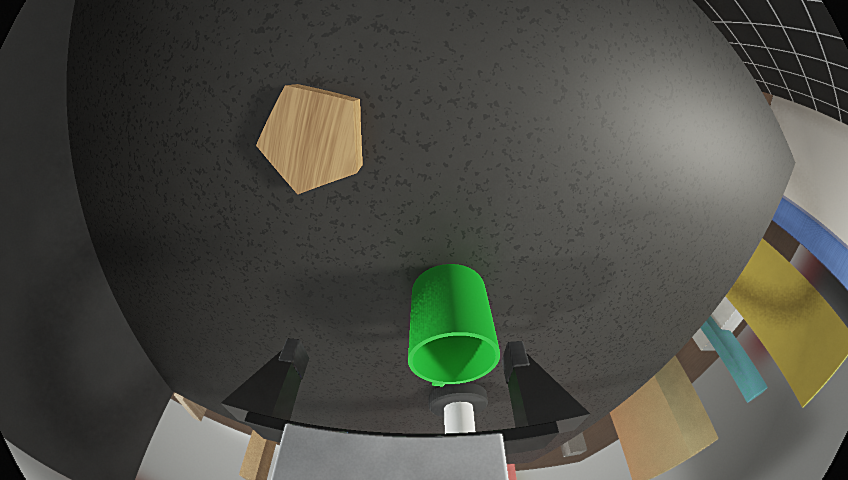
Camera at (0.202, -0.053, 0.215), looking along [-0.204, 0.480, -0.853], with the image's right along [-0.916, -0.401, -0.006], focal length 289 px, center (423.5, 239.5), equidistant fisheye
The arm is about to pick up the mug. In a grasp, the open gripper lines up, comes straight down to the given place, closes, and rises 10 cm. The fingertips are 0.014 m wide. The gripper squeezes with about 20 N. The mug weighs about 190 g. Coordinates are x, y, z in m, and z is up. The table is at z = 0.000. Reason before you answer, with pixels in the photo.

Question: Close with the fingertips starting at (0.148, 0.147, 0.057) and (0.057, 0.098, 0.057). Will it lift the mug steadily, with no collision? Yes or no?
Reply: Open fingertips: (390, 345) and (508, 337)
Their height above the table: 0.057 m
Way in: clear.
The fingers overlap it by 0.025 m from their tips.
Width at the pads: 0.072 m
Once gripped, the pads press on it head-on.
Weight: about 190 g
Center of mass: (449, 323), 0.001 m horizontally from the middle of where it's gripped
The pads can hold that.
Answer: Yes
